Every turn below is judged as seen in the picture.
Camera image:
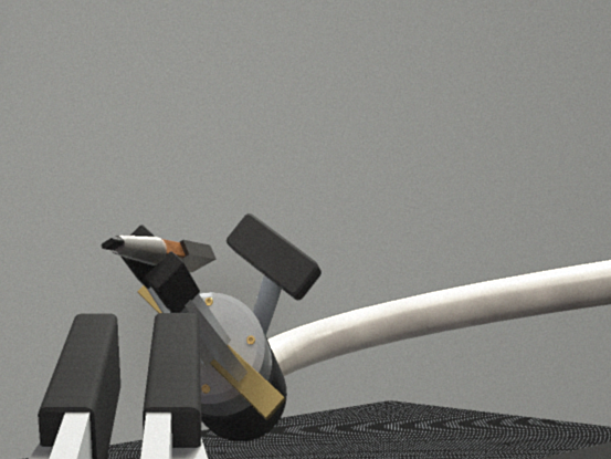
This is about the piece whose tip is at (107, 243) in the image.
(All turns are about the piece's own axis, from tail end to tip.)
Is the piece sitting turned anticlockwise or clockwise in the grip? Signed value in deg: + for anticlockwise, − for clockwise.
-26
